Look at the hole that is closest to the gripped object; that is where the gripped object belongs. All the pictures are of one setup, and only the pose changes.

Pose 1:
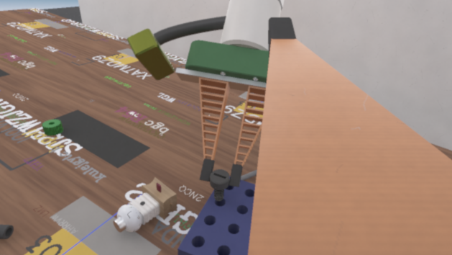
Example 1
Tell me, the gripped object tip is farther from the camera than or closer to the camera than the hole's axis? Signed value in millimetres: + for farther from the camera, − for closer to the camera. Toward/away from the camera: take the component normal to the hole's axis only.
2
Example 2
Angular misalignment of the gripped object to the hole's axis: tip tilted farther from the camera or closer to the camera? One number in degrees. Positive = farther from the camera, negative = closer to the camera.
6
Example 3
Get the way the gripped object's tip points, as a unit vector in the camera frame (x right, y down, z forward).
[-0.10, 0.80, 0.59]

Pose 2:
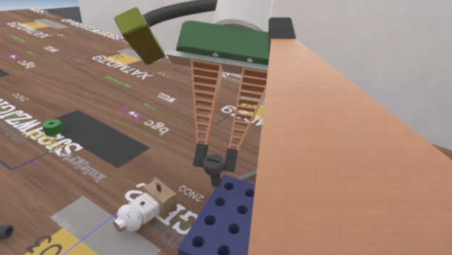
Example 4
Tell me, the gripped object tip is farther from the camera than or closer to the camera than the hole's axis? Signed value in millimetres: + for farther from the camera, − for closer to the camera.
1
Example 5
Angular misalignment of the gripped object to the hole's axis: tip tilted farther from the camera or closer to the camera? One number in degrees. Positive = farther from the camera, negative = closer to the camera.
5
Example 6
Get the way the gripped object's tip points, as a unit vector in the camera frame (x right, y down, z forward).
[0.02, 0.81, 0.59]

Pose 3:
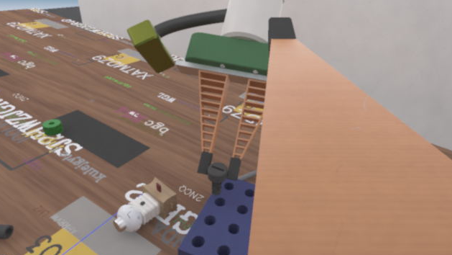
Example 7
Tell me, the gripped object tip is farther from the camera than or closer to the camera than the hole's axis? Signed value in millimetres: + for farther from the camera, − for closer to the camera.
2
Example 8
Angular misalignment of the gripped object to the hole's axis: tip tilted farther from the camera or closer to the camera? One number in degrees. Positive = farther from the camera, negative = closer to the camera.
2
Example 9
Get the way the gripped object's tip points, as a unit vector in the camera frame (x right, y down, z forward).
[-0.12, 0.83, 0.55]

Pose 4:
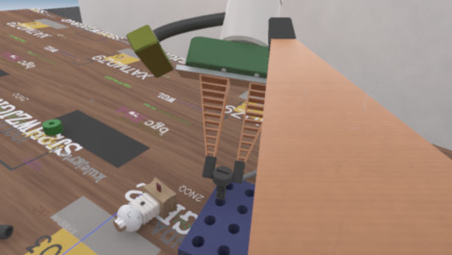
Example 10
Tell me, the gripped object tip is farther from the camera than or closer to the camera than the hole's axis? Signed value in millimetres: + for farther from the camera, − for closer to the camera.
0
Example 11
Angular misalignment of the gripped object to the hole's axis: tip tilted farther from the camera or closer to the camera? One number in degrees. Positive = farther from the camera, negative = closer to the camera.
0
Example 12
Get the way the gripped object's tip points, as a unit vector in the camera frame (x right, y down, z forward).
[-0.12, 0.85, 0.51]

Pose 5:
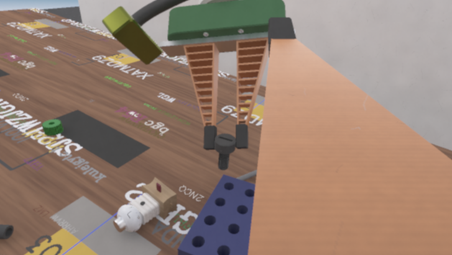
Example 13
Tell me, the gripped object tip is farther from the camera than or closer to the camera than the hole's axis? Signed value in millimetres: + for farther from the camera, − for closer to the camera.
-1
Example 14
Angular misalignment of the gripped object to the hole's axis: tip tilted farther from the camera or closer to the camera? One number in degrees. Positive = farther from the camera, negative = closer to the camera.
0
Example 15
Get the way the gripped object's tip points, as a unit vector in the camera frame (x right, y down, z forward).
[-0.12, 0.85, 0.51]

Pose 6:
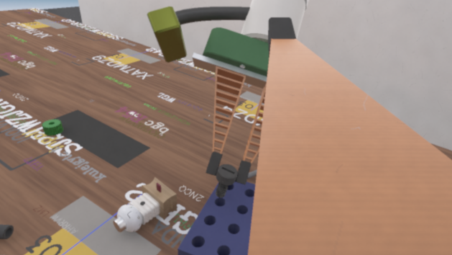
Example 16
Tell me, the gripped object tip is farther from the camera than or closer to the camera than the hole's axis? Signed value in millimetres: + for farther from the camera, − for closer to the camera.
-4
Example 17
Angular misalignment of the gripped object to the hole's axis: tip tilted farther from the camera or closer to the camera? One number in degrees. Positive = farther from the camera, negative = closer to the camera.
1
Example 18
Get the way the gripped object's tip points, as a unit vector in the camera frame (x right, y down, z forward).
[-0.29, 0.81, 0.50]

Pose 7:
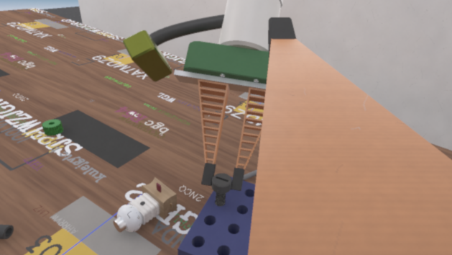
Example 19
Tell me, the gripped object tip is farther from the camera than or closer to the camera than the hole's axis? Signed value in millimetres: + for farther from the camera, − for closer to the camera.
-4
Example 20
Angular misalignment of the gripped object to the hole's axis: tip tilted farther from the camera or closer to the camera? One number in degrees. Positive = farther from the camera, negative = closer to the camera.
0
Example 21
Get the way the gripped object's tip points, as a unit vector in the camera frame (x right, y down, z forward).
[-0.12, 0.85, 0.51]

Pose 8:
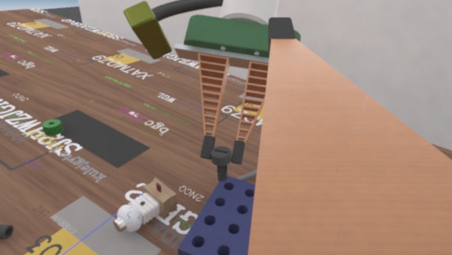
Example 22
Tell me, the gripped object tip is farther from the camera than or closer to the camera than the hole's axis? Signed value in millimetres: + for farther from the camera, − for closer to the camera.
2
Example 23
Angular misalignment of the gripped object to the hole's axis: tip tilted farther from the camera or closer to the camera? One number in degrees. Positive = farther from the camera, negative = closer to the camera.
-3
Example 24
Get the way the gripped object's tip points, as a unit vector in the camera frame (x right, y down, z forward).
[-0.01, 0.88, 0.47]
